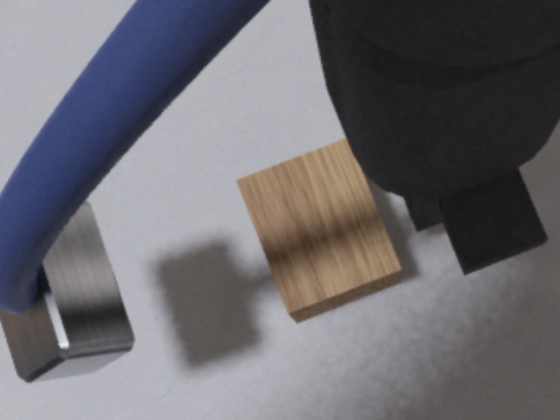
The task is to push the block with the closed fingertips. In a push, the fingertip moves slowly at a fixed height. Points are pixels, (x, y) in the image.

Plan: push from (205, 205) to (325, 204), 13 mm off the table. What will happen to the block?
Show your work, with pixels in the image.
In the image, it goes mostly right.
The center of mass is at (321, 233).
The push's line passes above the center of mass.
Pushing right, above the center of mass, turns it clockwise.
Answer: It slides, and turns clockwise by about 25° (seen from above).
